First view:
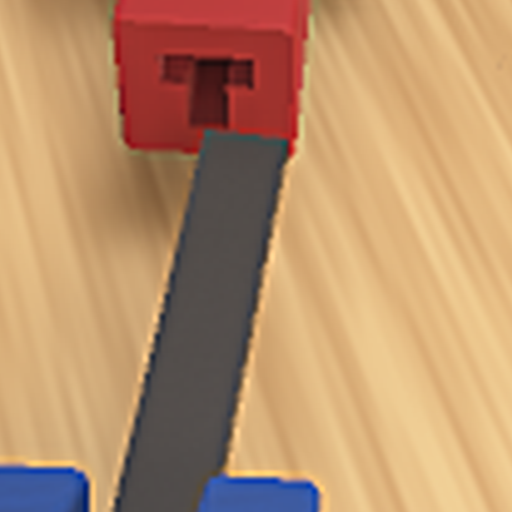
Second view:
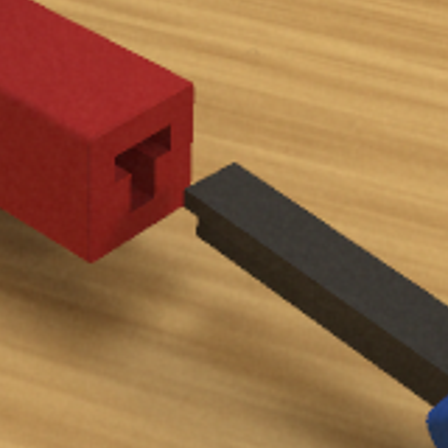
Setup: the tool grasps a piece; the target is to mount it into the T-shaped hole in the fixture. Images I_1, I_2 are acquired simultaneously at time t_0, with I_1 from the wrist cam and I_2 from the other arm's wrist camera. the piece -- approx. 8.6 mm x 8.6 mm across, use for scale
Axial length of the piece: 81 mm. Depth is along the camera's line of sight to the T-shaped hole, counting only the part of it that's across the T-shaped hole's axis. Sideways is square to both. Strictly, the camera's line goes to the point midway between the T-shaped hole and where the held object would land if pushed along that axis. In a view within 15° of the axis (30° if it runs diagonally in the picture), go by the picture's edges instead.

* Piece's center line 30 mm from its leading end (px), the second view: (392, 333)
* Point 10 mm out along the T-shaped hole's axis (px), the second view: (204, 207)
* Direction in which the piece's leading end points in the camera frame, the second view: [-0.69, -0.41, 0.60]
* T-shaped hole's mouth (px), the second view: (143, 173)
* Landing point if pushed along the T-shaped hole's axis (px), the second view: (169, 181)
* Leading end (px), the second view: (207, 202)
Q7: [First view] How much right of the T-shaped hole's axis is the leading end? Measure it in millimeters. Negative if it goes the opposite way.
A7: +5
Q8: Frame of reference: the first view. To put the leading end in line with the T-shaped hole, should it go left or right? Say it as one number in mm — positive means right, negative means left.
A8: -5
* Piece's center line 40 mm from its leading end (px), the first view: (177, 484)
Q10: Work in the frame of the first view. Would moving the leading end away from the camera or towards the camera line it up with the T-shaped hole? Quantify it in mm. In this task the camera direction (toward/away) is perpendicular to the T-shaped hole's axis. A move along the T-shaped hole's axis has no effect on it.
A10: Towards, 3 mm
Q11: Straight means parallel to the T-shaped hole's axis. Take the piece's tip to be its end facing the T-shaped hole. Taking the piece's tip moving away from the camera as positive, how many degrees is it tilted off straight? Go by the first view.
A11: -3°
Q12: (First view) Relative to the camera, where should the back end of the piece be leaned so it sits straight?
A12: Toward the camera
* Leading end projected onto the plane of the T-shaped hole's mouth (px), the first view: (252, 121)
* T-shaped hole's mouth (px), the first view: (206, 92)
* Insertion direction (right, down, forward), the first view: [0.00, -0.76, 0.65]
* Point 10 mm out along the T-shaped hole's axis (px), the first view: (196, 158)
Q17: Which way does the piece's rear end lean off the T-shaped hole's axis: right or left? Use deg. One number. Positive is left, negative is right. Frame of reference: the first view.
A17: +4
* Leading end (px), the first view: (247, 162)
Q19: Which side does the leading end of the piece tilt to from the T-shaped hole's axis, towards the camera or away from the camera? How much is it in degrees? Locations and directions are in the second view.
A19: Away, 1°
